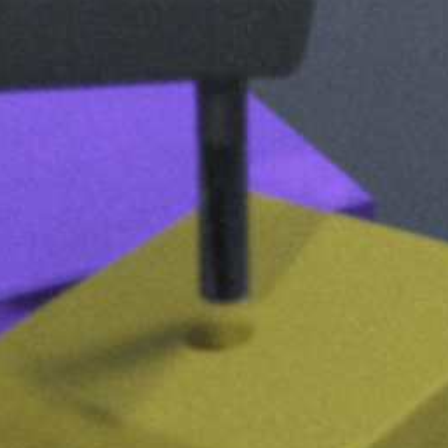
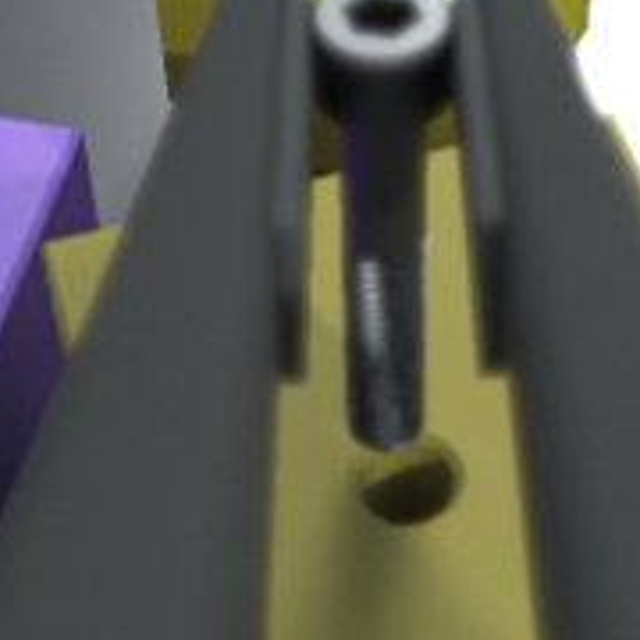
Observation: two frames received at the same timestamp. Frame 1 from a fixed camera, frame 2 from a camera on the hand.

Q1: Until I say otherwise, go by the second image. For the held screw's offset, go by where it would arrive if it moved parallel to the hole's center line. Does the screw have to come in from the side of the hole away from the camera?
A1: Yes

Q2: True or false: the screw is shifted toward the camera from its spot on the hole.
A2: False

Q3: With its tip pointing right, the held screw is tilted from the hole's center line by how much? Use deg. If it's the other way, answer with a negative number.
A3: -1

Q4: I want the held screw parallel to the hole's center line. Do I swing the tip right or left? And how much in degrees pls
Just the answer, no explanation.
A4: 1° right

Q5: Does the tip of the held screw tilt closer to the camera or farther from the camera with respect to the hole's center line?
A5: closer
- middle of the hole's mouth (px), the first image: (215, 331)
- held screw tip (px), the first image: (224, 294)
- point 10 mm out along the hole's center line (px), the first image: (207, 237)
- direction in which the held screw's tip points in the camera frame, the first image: [-0.02, 0.90, 0.43]
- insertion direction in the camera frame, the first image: [0.04, 0.89, 0.46]
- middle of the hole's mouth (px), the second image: (406, 478)
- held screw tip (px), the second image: (385, 423)
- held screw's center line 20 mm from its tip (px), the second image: (383, 189)
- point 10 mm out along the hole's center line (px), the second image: (403, 379)
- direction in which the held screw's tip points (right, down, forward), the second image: [0.02, 0.74, 0.67]
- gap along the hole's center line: 2.7 mm
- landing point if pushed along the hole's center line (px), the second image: (386, 449)
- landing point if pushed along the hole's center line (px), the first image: (226, 319)
